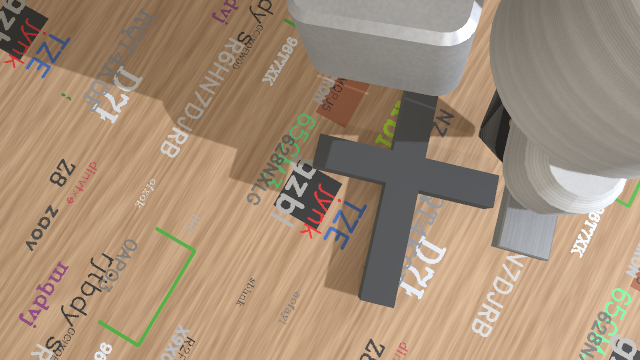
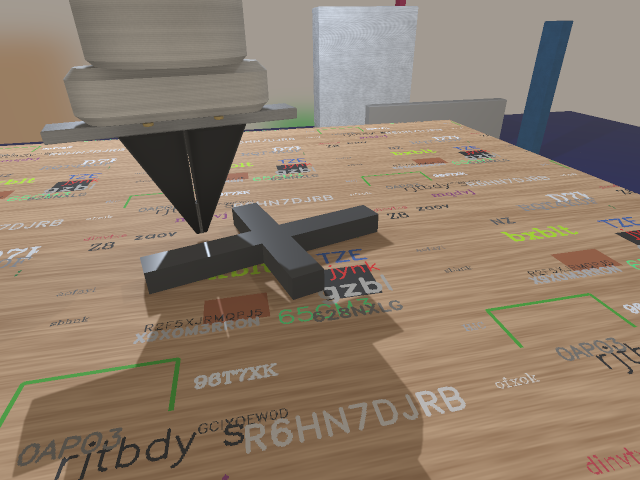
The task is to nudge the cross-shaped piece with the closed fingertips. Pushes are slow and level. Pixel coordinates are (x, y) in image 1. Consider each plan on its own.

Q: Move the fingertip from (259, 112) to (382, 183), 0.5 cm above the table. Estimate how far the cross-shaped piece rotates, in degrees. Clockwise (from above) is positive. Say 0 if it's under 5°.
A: -8

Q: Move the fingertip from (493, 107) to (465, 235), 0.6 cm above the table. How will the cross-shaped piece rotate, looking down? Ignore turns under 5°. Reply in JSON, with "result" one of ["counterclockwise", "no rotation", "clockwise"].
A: {"result": "clockwise"}

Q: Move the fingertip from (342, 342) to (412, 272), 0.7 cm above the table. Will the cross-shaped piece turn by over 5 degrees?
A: Yes.

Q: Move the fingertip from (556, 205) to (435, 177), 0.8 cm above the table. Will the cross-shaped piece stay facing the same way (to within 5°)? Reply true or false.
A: true

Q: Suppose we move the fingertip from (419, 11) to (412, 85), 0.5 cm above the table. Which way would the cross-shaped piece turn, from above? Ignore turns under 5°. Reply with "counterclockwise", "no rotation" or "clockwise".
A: no rotation

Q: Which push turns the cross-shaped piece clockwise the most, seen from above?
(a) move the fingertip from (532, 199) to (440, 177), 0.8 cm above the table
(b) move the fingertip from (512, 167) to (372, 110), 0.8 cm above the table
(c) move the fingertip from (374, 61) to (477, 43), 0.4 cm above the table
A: (c)

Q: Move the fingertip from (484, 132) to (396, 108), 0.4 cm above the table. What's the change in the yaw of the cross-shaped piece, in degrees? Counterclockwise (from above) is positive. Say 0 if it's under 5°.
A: 19

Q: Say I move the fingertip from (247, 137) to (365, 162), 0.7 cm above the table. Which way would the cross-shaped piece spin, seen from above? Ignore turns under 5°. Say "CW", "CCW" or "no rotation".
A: no rotation
